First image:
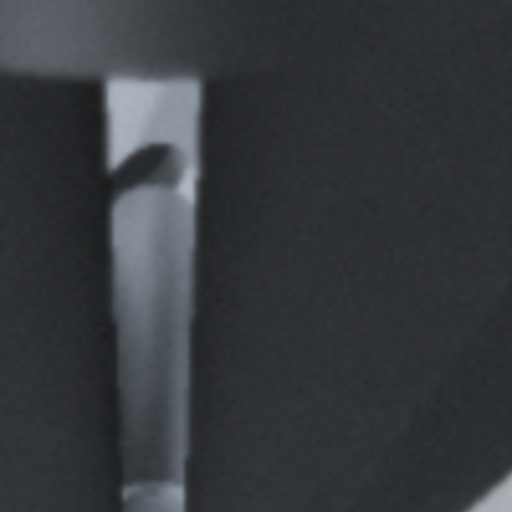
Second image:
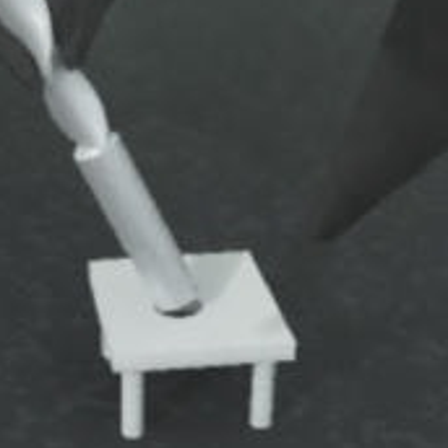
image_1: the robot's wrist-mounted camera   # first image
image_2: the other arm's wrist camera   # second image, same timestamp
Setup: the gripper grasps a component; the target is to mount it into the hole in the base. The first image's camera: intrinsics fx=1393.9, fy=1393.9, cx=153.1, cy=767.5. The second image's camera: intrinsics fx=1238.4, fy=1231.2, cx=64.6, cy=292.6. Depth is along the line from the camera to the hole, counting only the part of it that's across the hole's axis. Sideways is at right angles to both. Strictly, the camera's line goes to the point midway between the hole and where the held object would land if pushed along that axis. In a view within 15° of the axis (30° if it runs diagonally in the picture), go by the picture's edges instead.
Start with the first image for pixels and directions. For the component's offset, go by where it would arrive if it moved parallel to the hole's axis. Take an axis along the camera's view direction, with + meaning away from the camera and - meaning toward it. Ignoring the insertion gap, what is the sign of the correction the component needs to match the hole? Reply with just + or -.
-

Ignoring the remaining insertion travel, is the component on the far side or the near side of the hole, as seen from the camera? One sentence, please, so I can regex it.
It is on the far side.

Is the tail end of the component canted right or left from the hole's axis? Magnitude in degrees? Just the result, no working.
Left, 24 degrees

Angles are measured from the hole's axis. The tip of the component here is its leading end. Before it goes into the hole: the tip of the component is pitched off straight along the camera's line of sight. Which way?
Away from the lens

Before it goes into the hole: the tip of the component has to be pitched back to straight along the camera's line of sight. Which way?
Toward the lens

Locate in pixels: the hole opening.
(145, 180)

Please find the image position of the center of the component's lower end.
(153, 209)

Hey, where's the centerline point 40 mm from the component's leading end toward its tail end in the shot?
(153, 466)

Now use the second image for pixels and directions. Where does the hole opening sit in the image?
(178, 305)

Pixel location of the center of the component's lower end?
(178, 299)

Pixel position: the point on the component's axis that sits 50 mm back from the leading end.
(87, 130)

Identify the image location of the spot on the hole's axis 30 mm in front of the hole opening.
(181, 196)

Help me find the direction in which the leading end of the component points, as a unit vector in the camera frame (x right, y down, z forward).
[0.46, 0.78, 0.43]

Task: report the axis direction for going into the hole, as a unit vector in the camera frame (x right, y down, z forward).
[0.02, 0.88, 0.48]

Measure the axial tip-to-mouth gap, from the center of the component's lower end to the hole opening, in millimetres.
3 mm

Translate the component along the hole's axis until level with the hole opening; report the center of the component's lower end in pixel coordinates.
(178, 310)

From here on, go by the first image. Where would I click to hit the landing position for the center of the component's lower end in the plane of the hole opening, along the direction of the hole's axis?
(143, 193)
